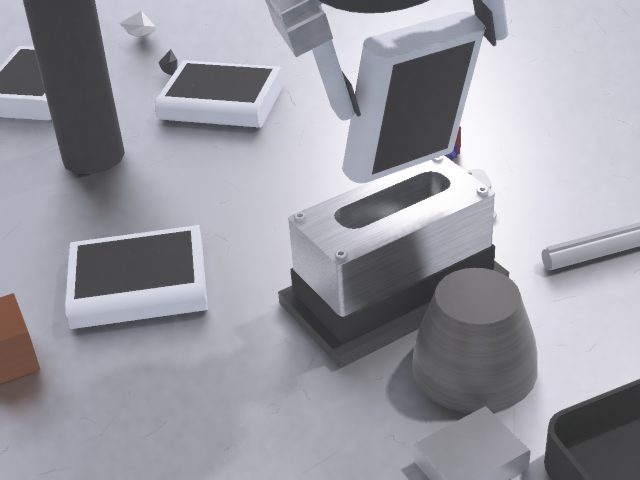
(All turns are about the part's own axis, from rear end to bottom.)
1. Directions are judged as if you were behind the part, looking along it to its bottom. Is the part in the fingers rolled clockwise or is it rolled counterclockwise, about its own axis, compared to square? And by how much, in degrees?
counterclockwise, 9°

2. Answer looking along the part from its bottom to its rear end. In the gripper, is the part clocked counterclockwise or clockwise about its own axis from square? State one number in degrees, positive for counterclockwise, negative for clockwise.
-9

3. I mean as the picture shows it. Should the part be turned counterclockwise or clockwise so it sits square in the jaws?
clockwise

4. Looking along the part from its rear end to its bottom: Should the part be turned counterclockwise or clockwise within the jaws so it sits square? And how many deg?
clockwise, 9°
